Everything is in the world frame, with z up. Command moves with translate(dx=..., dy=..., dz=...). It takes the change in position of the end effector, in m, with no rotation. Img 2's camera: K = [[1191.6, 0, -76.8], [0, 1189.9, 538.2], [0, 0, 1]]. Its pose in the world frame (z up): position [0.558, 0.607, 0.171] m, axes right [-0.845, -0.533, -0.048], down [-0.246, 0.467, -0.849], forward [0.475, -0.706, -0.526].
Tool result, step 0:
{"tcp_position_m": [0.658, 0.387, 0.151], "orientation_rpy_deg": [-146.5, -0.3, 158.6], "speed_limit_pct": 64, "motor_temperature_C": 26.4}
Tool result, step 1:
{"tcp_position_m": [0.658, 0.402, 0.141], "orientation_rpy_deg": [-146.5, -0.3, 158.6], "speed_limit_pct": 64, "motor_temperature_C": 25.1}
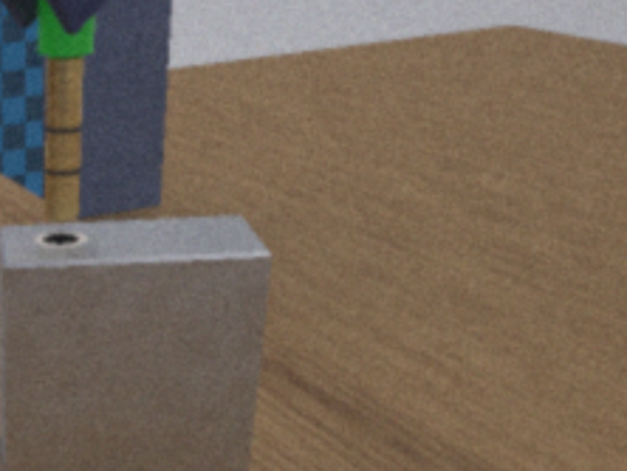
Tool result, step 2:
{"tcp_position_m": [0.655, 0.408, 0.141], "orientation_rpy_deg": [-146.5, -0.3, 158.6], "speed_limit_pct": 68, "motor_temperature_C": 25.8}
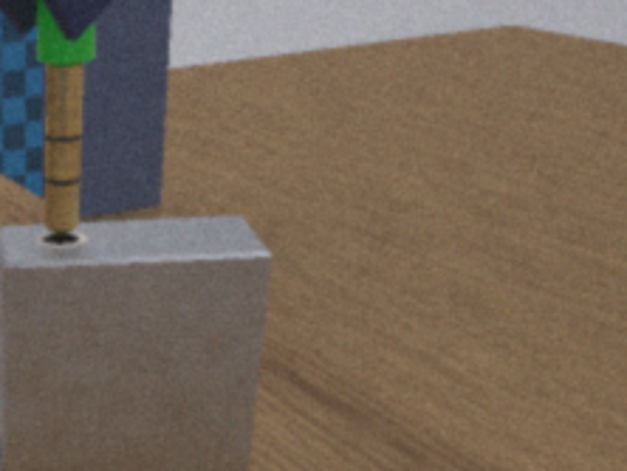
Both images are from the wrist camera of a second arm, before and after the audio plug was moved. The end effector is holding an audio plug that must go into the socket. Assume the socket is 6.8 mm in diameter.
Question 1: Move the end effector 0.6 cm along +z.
translate(dx=0.000, dy=0.000, dz=0.006)
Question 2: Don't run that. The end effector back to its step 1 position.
translate(dx=0.003, dy=-0.006, dz=0.000)
